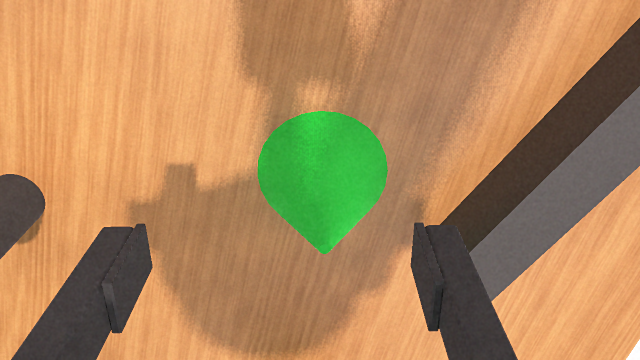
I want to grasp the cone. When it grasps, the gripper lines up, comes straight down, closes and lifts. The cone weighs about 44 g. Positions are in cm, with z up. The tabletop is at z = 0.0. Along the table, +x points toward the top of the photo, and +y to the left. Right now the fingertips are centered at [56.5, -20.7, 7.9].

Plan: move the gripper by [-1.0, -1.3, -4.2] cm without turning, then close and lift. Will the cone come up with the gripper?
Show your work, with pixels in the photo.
Open fingertips: [222, 204] and [425, 203]
Their height above the table: 3.7 cm
Way in: clear.
The fingers overlap it by 2.1 cm from their tips.
Width at the pads: 2.0 cm
Once gripped, the pads press on it about 25° from head-on.
Weight: about 44 g
Center of mass: [322, 189], 0.4 cm horizontally from the middle of where it's gripped
The pads can hold that.
Answer: Yes
